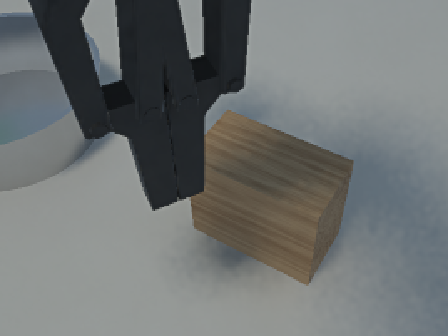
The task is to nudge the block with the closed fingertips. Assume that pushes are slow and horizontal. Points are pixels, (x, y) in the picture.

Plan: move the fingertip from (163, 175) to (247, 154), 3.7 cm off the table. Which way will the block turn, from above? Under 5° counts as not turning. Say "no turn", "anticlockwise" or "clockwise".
clockwise
